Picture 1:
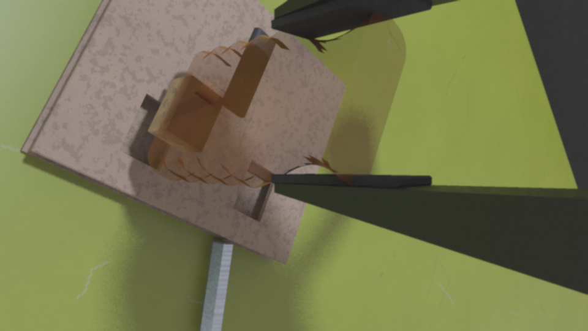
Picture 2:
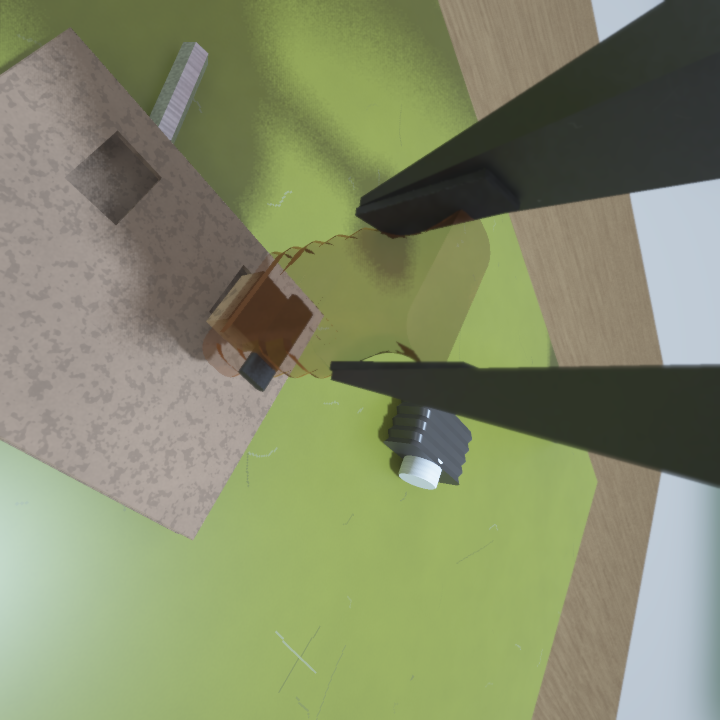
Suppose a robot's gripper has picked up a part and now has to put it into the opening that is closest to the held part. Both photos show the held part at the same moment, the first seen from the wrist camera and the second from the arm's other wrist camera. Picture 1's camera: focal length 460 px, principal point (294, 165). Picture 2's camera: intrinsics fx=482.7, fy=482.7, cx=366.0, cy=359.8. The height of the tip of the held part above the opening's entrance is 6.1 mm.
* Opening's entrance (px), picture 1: (153, 132)
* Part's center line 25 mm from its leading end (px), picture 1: (222, 111)
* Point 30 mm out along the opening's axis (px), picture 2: (304, 293)
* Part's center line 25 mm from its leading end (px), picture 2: (290, 306)

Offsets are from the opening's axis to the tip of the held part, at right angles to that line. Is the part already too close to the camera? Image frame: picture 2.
Yes

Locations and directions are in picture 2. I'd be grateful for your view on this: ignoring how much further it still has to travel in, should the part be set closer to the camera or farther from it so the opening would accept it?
farther
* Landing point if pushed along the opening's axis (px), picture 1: (166, 117)

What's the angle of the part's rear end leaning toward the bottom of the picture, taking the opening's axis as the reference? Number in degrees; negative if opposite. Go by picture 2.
0
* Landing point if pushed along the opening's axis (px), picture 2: (227, 315)
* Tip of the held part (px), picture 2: (238, 314)
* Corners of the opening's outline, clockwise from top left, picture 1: (146, 93), (183, 116), (159, 171), (119, 150)

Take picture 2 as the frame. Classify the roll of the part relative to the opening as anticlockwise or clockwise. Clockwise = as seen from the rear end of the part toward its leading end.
Clockwise

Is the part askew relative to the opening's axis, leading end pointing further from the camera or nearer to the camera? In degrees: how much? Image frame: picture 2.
0 degrees

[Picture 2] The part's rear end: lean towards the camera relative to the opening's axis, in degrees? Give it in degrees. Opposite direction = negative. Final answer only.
0
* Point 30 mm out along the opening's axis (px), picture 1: (205, 130)
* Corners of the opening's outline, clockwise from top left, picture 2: (243, 264), (273, 296), (243, 343), (208, 311)
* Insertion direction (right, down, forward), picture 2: [-0.75, 0.02, 0.66]

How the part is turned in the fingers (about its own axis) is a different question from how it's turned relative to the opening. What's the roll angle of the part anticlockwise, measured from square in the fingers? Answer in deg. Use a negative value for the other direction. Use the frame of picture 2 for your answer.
-27
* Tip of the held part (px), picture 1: (176, 116)
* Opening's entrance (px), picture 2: (243, 303)

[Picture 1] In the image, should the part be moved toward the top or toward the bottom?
Bottom

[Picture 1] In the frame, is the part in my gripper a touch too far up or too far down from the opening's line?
up

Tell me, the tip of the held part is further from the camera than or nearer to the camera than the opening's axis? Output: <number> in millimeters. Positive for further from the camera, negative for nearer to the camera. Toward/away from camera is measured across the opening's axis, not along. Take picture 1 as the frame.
6
